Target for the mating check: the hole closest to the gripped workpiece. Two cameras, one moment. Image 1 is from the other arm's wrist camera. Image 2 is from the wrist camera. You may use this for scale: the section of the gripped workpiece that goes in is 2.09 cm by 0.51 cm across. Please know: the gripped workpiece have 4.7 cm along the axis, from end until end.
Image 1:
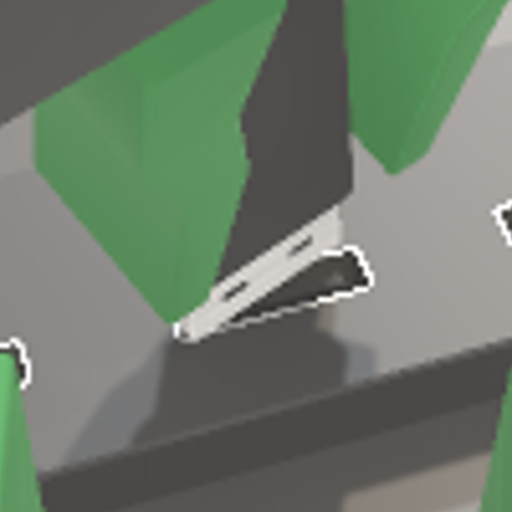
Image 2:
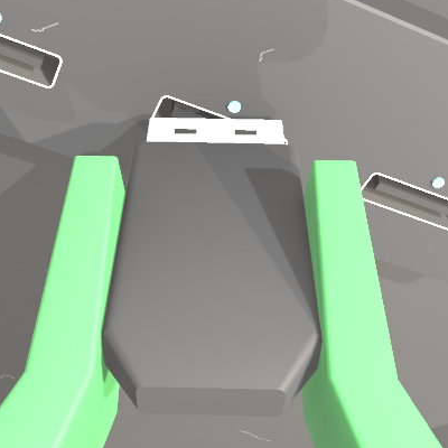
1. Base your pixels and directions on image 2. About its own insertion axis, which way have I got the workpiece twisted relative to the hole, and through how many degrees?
Counterclockwise, through 23 degrees.

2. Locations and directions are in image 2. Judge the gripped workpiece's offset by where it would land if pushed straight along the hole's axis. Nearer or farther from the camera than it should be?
nearer

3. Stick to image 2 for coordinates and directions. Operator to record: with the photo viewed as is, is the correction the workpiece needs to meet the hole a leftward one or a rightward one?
Rightward

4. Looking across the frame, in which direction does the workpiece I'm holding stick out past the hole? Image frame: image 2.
To the left.

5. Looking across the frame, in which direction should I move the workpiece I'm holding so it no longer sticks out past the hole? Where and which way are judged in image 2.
To the right.
